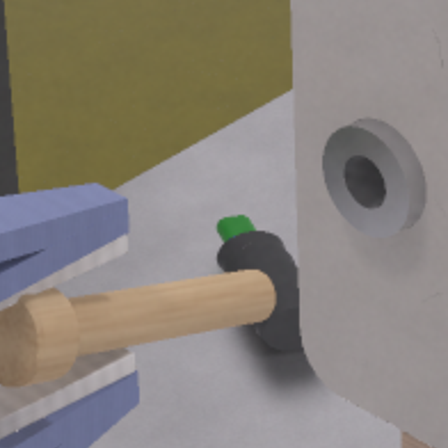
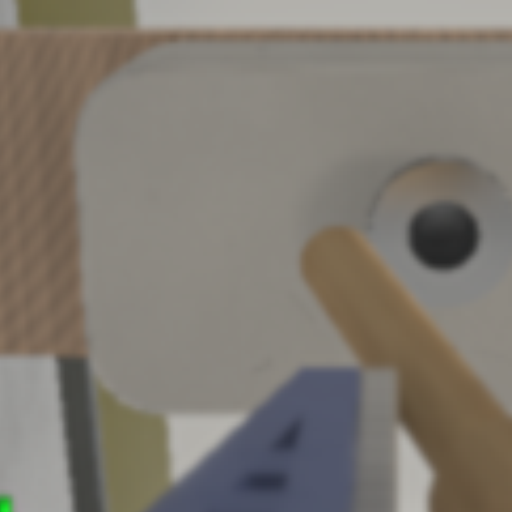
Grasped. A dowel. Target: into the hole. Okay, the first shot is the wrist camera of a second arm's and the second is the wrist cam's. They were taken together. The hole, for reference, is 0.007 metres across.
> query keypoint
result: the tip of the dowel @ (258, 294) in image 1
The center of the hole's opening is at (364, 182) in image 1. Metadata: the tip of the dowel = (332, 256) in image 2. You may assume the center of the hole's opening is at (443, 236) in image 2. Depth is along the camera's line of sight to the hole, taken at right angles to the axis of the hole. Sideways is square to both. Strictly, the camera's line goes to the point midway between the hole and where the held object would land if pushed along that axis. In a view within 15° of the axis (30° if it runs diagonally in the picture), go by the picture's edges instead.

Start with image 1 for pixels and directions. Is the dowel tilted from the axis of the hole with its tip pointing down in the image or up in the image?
down

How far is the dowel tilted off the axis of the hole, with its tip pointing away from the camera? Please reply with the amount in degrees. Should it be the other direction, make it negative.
18

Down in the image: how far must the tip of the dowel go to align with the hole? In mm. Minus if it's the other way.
-6.6

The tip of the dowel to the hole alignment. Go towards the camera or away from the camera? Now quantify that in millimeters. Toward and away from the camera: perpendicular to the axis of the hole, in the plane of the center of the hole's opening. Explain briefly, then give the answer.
Image 1: tip at (258, 294), hole at (364, 182)
Image 2: tip at (332, 256), hole at (443, 236)
Let g be the gap along the axis, d the offset away from image 1's camera, and s the offset downward in image 1
s ≈ 6.6 mm
In image 1 it looks 17.5 mm out along the axis: 0.76 g + 0.65 d - 0.01 s = 17.5
In image 2 it looks 0.5 mm out along the axis: 0.25 g - 0.84 d + 0.48 s = 0.5
Solving: g = 16.3 mm, d = 8.0 mm
So: 8.0 mm towards
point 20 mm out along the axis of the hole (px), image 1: (247, 237)
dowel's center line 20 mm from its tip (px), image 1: (153, 313)
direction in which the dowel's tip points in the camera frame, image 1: [0.66, 0.04, 0.75]
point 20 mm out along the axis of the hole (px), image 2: (450, 295)
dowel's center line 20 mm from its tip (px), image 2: (408, 359)
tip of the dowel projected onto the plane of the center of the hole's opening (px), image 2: (340, 212)
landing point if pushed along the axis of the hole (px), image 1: (352, 248)
